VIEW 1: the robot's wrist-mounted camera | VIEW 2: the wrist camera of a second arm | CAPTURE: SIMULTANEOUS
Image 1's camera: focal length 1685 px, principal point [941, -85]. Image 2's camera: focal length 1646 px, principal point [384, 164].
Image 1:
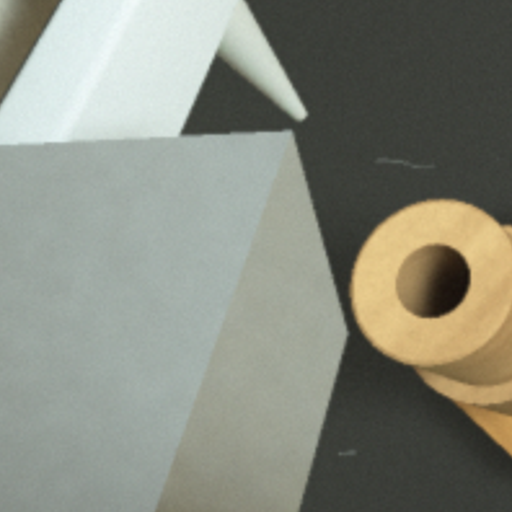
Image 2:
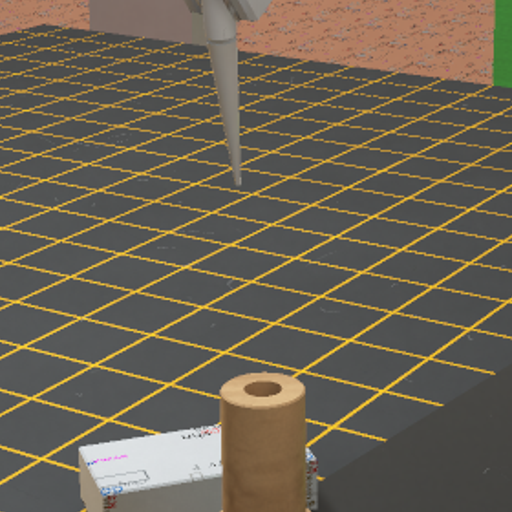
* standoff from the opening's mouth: 44.1 mm
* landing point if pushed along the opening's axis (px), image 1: [428, 209]

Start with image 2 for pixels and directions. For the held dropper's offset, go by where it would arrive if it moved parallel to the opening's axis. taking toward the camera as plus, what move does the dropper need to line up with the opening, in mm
-6.1 mm

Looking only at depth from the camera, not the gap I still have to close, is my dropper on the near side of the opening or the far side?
It's on the near side.

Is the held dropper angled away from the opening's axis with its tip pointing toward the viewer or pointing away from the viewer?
away

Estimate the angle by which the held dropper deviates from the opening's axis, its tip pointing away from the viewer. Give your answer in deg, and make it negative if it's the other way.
7
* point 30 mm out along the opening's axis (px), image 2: [261, 245]
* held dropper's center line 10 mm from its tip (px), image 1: [258, 65]
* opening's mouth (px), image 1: [433, 280]

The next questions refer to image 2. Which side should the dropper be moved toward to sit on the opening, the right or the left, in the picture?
right

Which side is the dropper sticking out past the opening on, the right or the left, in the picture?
left
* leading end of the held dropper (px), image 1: [299, 114]

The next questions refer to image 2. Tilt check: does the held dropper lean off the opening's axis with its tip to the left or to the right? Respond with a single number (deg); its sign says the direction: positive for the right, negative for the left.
5

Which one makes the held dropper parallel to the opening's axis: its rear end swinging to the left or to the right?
right
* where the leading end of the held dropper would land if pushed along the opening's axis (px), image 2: [241, 402]
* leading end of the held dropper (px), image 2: [238, 184]
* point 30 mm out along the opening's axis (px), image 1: [352, 234]
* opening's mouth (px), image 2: [262, 388]
